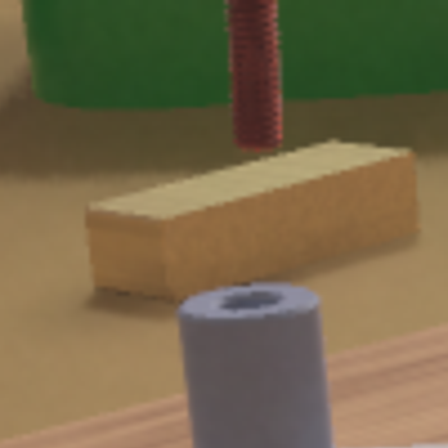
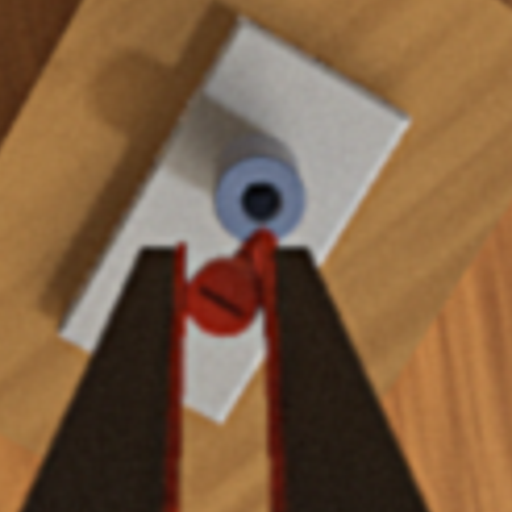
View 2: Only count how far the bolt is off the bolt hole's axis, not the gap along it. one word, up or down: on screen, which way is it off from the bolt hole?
down
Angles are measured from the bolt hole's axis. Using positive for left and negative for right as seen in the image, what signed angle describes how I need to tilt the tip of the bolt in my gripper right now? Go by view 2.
11°
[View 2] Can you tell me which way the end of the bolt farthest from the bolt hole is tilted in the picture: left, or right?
Left
